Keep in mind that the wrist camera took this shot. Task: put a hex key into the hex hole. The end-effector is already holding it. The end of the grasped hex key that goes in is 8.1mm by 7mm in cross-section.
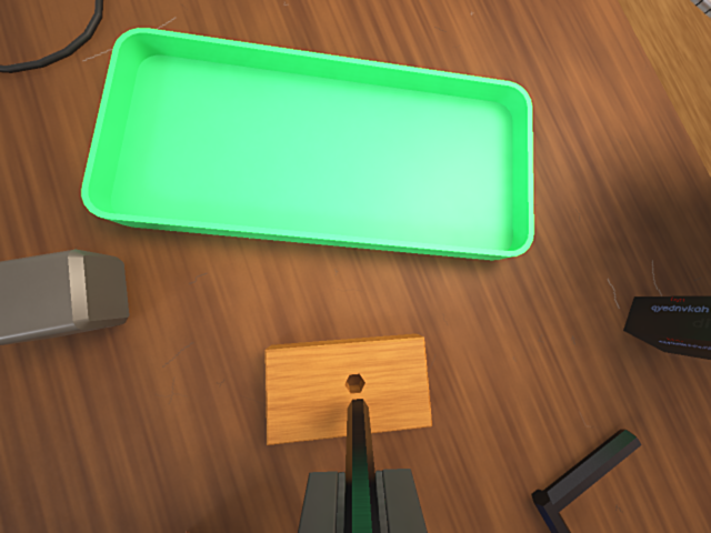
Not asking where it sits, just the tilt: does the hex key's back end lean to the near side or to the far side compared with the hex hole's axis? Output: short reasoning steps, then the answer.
If it were straight, the hex key would be seen about 23° from end-on
It's seen about 34° from end-on
Its back end leans 34 - 23 = 11° to the far side, so its tip points to the near side
So: Far side
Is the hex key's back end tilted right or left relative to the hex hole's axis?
Left
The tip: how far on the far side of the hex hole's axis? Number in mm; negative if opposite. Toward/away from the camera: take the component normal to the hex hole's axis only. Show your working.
Tip at [357, 406], hex hole at [355, 383]
Gap along the axis ≈ 10.5 mm
Pushed straight in, it lands at [355, 395]
Its miss has a component of 11.9 px to the far side
Scale that way ≈ 2.47 px/mm
Offset = 11.9 / 2.47 = 4.8 mm
So: +4.8
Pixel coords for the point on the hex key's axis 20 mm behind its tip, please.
[359, 450]
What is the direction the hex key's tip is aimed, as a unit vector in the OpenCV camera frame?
[-0.01, -0.09, 1.00]
